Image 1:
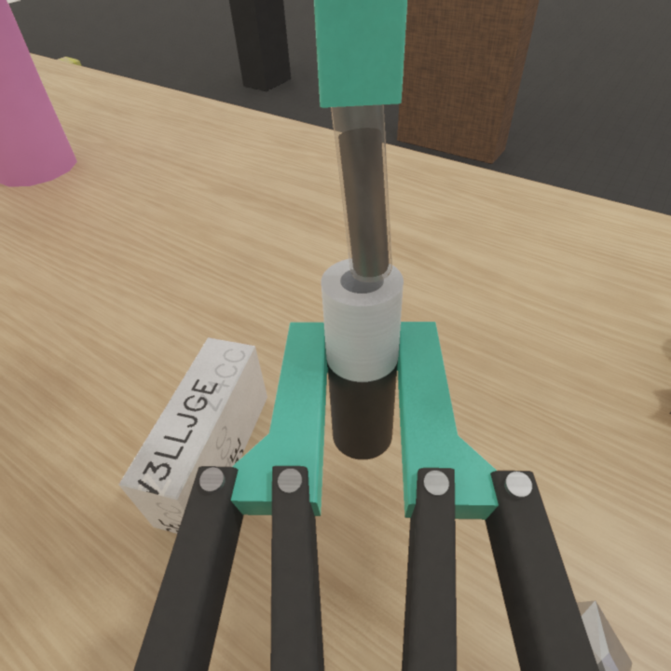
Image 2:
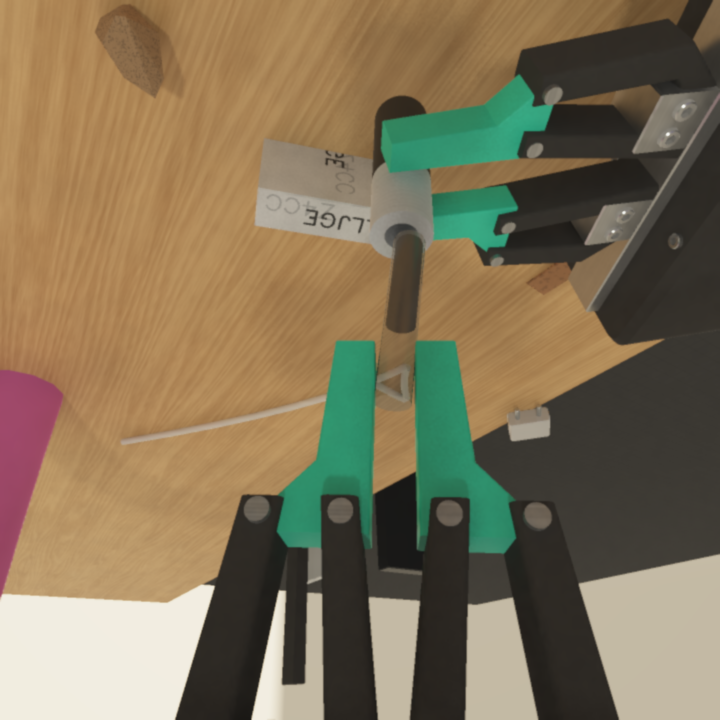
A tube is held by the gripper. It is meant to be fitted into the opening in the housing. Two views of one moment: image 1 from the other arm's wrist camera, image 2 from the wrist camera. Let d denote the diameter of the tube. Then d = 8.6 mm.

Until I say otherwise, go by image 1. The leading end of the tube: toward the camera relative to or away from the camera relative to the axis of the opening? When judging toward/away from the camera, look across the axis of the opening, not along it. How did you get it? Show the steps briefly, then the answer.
Image 1: tip at (371, 272), opening at (362, 280)
Image 2: tip at (409, 240), opening at (401, 236)
Let g be the gap along the axis, d the offset away from image 1's camera, and s the offset to the right in image 1
s ≈ 2.0 mm
In image 1 it looks 1.6 mm out along the axis: 0.81 g + 0.59 d - 0.01 s = 1.6
In image 2 it looks 2.3 mm across the axis (right is positive): -1.0 d + 0.1 s = 2.3
Solving: g = 3.5 mm, d = -2.1 mm
Answer: toward
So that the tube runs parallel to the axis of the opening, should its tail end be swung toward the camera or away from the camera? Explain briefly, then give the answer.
If it were straight, the tube would be seen about 55° from end-on
It's seen about 60° from end-on
Its tail end leans 60 - 55 = 5° away from the camera, so its tip points toward the camera
Answer: toward
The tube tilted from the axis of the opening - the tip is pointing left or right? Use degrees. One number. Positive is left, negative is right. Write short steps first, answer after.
Tip at (371, 272)
20 mm back along its center line: (363, 174)
If it were straight, that would be at (372, 178)
The difference has a component of 9.8 px left
At about 5.67 px/mm, that's 9.8 / 5.67 = 1.7 mm
Its tail end leans asin(1.7 / 20) = 5° that way, so its tip points right
Answer: -5
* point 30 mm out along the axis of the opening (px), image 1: (361, 135)
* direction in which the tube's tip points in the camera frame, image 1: [0.12, 0.79, 0.60]
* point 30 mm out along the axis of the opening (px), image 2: (401, 323)
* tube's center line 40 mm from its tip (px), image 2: (395, 373)
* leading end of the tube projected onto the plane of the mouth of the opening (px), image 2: (409, 231)
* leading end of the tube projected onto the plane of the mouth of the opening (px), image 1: (371, 286)
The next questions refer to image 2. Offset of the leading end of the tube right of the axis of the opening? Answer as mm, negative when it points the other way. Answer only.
2.3
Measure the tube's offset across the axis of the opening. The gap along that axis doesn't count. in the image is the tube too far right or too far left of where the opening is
too far right
